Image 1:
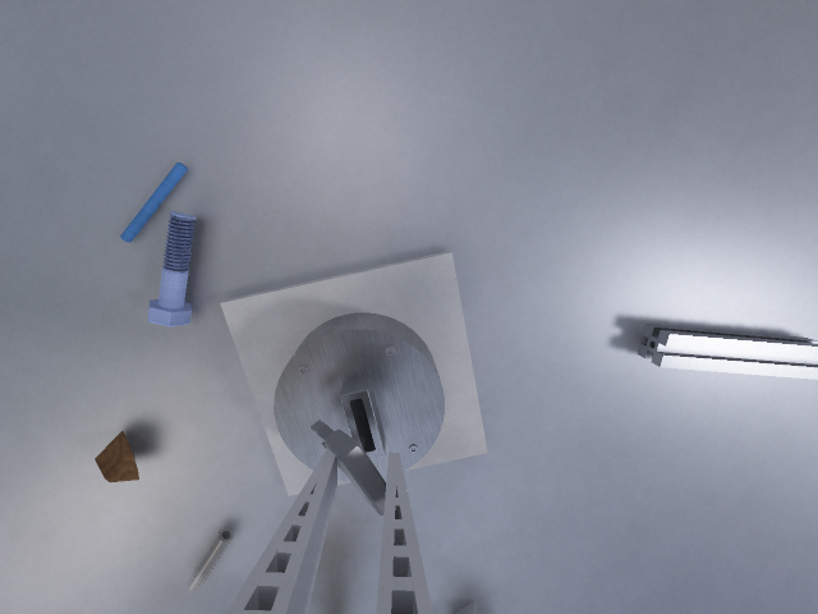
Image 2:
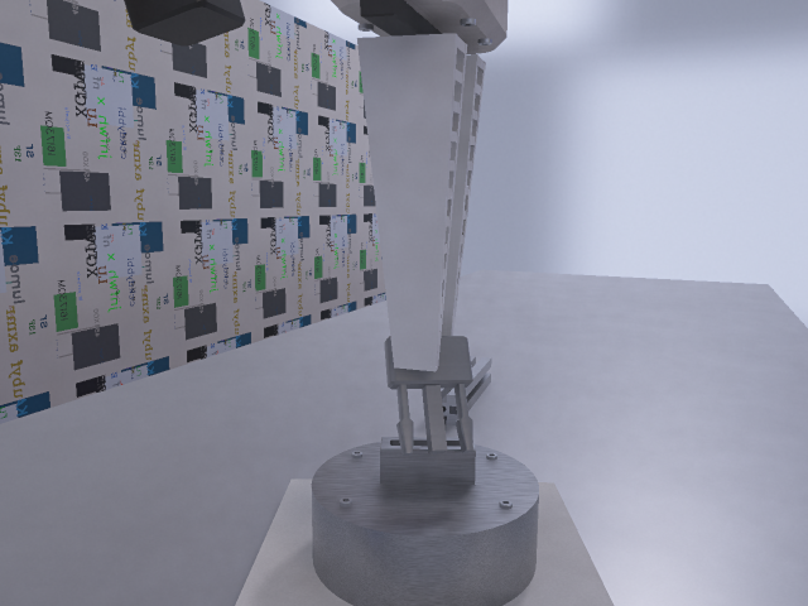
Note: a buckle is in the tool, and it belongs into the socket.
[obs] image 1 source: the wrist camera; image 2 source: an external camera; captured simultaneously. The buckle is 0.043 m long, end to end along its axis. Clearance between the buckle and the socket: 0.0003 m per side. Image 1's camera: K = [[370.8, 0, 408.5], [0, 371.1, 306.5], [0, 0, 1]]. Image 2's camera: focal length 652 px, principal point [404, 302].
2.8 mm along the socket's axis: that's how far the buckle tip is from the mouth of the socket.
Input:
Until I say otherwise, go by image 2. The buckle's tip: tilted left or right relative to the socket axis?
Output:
right
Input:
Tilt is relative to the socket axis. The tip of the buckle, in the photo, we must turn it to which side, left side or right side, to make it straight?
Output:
left
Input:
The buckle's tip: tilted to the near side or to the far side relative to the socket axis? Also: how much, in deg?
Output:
32° to the near side
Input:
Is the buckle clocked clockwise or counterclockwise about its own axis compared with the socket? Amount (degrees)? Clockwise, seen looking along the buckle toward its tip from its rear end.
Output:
16° counterclockwise
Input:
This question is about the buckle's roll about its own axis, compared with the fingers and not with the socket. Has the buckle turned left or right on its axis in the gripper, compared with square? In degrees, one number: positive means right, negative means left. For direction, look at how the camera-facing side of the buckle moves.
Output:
36
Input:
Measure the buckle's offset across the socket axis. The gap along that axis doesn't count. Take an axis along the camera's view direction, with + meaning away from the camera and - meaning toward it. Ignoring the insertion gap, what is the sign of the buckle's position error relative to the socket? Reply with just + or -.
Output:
-
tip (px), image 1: [329, 443]
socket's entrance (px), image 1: [362, 426]
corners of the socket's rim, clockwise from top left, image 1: [349, 400], [361, 398], [376, 450], [363, 453]
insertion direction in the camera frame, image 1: [-0.06, -0.25, 0.97]
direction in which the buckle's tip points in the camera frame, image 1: [-0.54, -0.01, 0.84]
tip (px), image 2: [437, 453]
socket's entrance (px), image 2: [427, 443]
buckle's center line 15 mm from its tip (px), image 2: [433, 411]
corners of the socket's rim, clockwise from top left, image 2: [390, 439], [464, 440], [465, 446], [389, 445]
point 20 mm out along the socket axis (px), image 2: [428, 392]
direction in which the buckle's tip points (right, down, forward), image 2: [0.09, 0.92, -0.39]
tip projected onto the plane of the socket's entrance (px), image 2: [437, 460]
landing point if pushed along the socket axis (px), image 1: [329, 439]
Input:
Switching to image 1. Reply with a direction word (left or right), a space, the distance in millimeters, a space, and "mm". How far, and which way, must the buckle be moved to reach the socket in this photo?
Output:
right 14.0 mm
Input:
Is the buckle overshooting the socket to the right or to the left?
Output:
left
